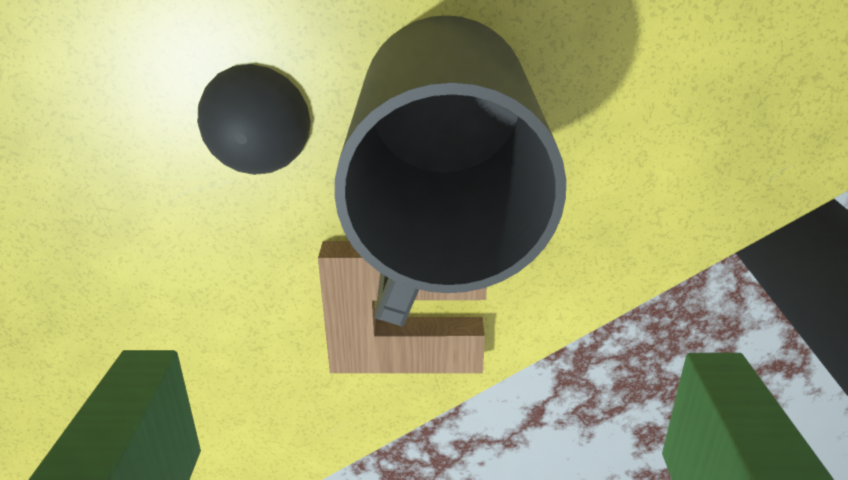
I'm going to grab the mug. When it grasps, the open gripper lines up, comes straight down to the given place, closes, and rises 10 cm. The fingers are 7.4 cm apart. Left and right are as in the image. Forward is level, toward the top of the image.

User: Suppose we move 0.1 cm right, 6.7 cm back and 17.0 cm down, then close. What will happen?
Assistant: It's held firmly, and lifts cleanly.

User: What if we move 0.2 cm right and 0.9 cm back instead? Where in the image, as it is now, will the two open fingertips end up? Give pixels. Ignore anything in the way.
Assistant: (214, 446) and (677, 448)

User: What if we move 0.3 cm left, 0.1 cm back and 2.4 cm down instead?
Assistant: (218, 318) and (616, 319)
